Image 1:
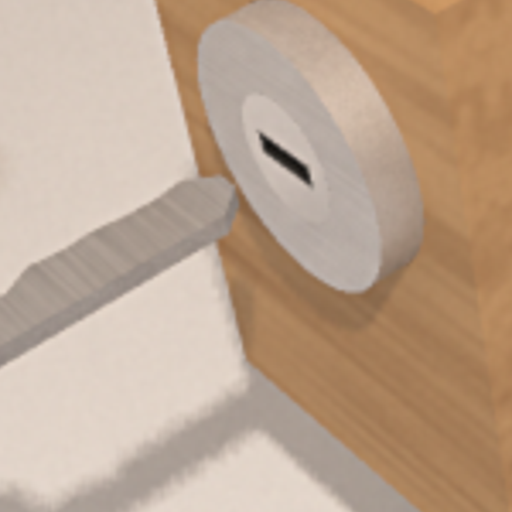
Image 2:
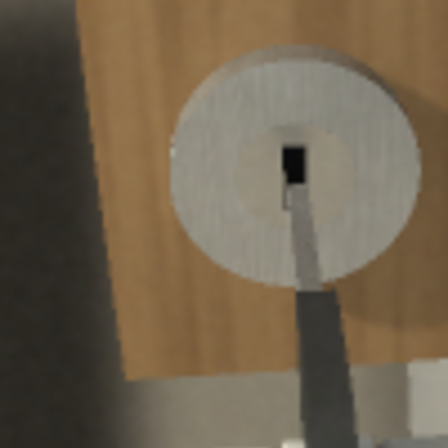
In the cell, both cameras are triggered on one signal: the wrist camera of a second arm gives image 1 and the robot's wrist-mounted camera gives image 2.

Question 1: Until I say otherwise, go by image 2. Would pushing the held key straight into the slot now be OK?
Yes. It's lined up and straight, so push it straight in.
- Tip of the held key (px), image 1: [230, 190]
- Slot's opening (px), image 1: [285, 159]
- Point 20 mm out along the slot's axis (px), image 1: [106, 263]
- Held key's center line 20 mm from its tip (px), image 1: [46, 296]
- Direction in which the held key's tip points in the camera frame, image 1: [0.79, -0.47, 0.40]
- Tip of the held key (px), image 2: [297, 203]
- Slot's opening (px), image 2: [295, 178]
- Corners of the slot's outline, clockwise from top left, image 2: [281, 146], [305, 144], [308, 209], [285, 210]
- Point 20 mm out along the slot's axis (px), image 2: [306, 267]
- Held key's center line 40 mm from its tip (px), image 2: [323, 433]
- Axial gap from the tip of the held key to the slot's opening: 6.4 mm
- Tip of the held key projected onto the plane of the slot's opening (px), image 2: [294, 178]
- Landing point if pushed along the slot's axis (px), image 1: [285, 157]
